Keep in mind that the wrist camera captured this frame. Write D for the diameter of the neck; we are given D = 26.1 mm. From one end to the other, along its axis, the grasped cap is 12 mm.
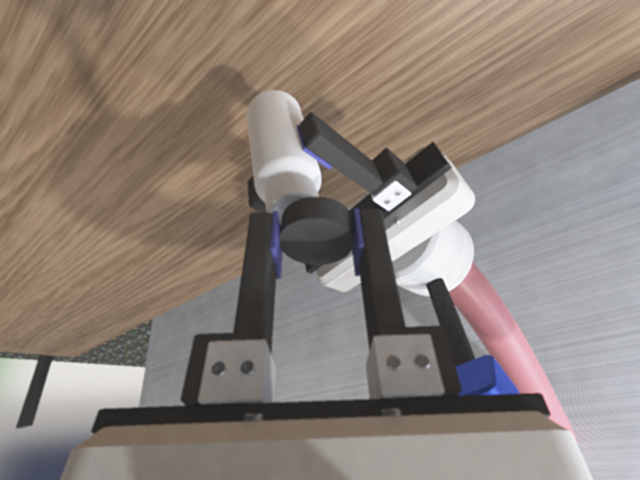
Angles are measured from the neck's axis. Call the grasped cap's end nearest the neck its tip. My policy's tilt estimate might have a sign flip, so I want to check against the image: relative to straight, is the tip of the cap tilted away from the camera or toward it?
The tip is tilted away from the camera.
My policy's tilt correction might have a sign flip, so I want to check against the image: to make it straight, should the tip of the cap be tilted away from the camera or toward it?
The tip should be tilted toward the camera.
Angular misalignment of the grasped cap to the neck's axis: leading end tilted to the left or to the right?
Right
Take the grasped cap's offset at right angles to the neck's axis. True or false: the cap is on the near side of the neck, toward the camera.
True
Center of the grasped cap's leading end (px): [317, 221]
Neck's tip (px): [295, 213]
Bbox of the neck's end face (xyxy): [268, 193, 320, 230]
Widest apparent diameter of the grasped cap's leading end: 71 px
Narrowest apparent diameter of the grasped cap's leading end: 48 px
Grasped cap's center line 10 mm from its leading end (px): [316, 239]
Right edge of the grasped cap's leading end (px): [352, 219]
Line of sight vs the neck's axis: 47°
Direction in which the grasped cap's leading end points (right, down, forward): [0.02, -0.78, 0.63]
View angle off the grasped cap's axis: 48°
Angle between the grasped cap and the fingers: 3°
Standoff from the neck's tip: 12 mm
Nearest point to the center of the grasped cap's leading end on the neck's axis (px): [299, 231]
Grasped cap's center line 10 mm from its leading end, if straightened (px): [321, 239]
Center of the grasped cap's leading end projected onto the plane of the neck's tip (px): [312, 203]
